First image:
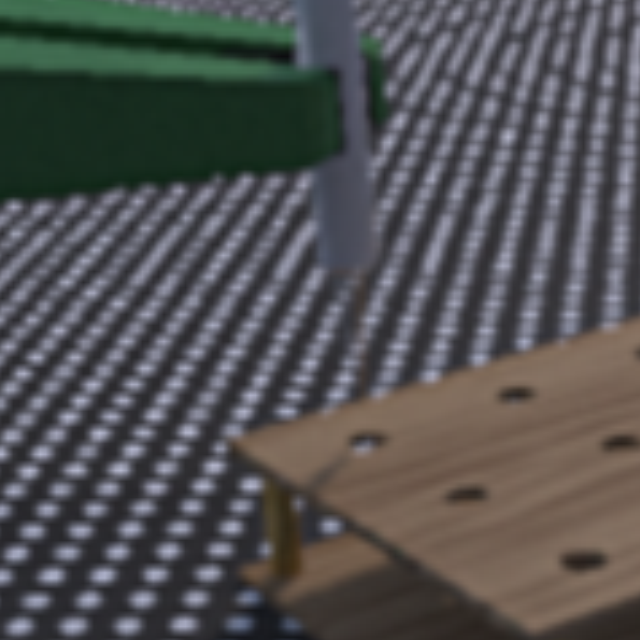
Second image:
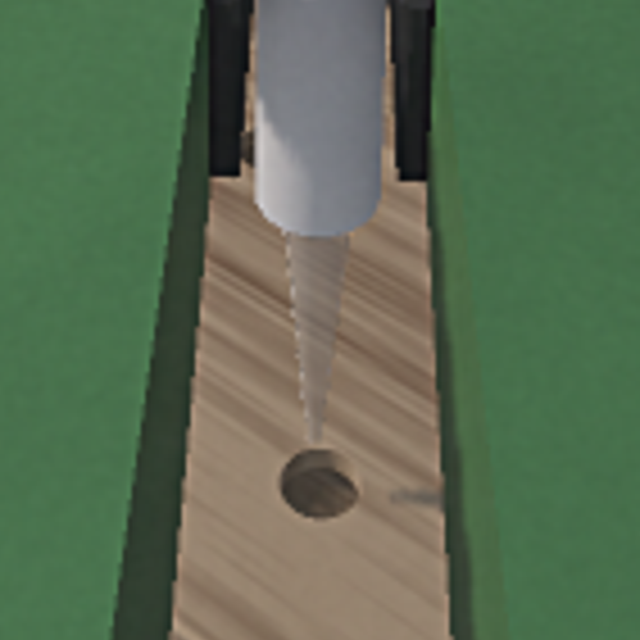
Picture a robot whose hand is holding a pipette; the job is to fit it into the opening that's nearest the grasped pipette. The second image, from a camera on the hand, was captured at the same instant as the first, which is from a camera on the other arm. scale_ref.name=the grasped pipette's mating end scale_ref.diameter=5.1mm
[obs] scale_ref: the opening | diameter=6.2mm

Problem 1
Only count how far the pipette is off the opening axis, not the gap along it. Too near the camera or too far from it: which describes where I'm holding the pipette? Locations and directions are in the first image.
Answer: Too far from it.
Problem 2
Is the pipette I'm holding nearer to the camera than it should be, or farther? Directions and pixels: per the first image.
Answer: It's farther than it should be.
